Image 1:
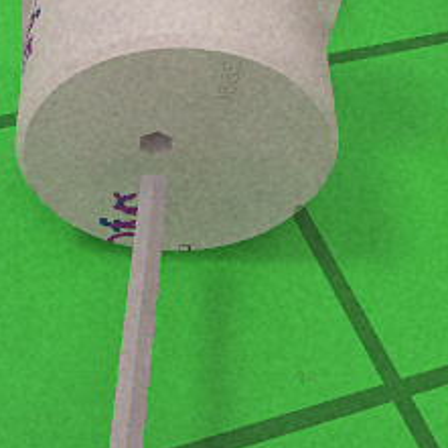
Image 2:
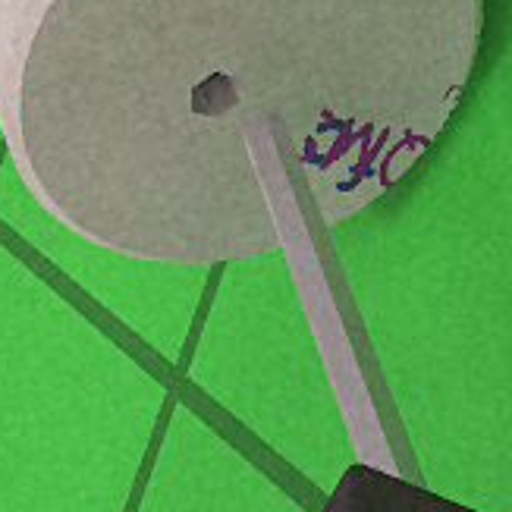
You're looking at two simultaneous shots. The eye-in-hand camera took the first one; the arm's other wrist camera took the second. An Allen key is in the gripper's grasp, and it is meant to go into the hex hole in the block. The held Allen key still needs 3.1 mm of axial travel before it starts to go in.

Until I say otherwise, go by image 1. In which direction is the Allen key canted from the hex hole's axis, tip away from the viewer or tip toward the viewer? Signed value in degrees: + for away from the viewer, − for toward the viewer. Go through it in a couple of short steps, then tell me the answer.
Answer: If it were straight, the Allen key would be seen about 50° from end-on
It's seen about 47° from end-on
Its back end leans 50 - 47 = 3° toward the viewer, so its tip points away from the viewer
Answer: 3
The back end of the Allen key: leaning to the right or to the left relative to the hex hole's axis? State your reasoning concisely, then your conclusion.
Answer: Tip at [154, 181]
30 mm back along its center line: [130, 410]
If it were straight, that would be at [154, 421]
The difference has a component of 24.4 px to the left
At about 10.43 px/mm, that's 24.4 / 10.43 = 2.3 mm
Its back end leans asin(2.3 / 30) = 4° that way, so its tip points to the right
Answer: left
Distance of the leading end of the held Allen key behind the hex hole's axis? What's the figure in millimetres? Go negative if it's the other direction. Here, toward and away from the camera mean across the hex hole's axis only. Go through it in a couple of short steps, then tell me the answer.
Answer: Image 1: tip at [154, 181], hex hole at [156, 144]
Image 2: tip at [262, 125], hex hole at [216, 95]
Let g be the gap along the axis, d the offset away from image 1's camera, and s the offset to the right in image 1
s ≈ -0.2 mm
In image 1 it looks 4.2 mm out along the axis: 0.75 g + 0.66 d = 4.2
In image 2 it looks 1.9 mm across the axis (right is positive): 0.71 d + 0.71 s = 1.9
Solving: g = 3.1 mm, d = 2.9 mm
Answer: 2.9
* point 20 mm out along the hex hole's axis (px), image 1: [156, 290]
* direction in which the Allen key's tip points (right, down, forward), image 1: [0.07, -0.70, 0.71]
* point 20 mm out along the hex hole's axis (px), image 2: [307, 262]
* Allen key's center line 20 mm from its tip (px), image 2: [332, 314]
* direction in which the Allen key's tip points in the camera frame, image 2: [-0.36, -0.56, 0.75]
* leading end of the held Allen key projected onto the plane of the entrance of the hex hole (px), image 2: [248, 102]
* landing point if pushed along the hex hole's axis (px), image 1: [154, 160]
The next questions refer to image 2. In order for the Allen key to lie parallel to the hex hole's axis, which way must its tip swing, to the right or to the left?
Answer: left
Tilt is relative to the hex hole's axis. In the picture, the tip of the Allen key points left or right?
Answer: right
